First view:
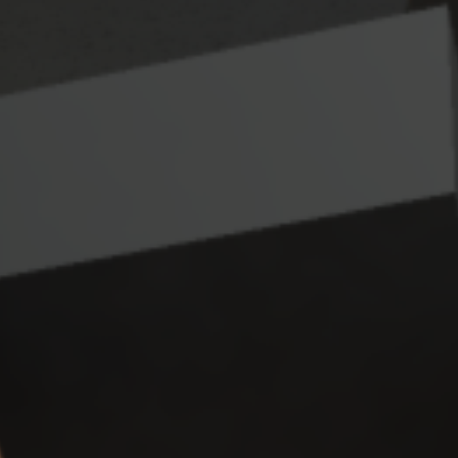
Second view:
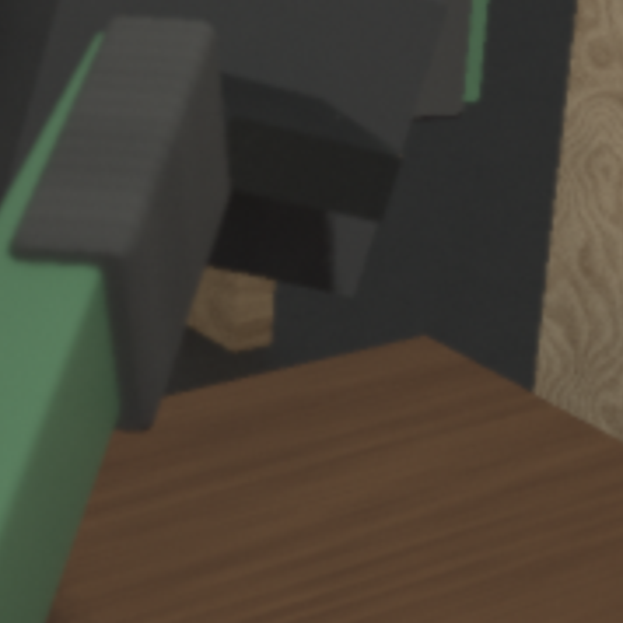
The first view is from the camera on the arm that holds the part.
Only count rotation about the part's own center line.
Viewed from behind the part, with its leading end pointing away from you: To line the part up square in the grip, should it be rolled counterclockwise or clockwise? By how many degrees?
clockwise, 16°
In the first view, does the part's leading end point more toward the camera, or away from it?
away
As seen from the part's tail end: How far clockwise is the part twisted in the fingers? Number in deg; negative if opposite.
-16
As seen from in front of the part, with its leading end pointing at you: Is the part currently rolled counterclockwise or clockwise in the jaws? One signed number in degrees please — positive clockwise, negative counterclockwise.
16
